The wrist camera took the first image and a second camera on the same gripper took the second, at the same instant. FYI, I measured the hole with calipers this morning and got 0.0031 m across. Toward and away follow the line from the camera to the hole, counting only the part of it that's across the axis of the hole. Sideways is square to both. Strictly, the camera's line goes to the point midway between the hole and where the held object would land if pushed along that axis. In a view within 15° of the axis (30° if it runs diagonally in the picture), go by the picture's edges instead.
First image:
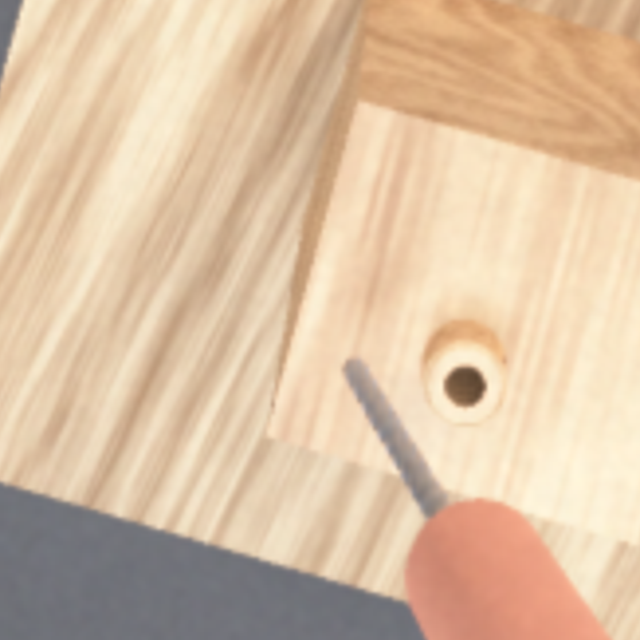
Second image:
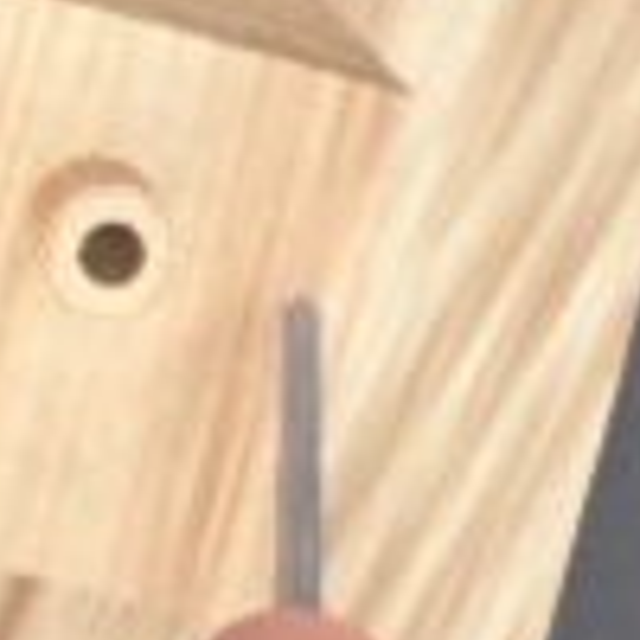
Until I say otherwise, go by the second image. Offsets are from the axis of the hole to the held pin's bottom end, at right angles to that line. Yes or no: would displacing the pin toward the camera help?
Yes
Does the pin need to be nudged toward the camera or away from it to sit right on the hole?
Toward it
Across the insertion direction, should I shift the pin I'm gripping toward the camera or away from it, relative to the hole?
I should shift it toward the camera.
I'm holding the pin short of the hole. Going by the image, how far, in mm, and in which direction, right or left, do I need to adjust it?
6.2 mm, left
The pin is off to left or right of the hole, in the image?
Right
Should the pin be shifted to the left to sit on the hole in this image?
Yes
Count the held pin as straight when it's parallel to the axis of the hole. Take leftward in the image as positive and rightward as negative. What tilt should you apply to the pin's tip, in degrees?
12°
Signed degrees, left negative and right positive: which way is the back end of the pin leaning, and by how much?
-12°
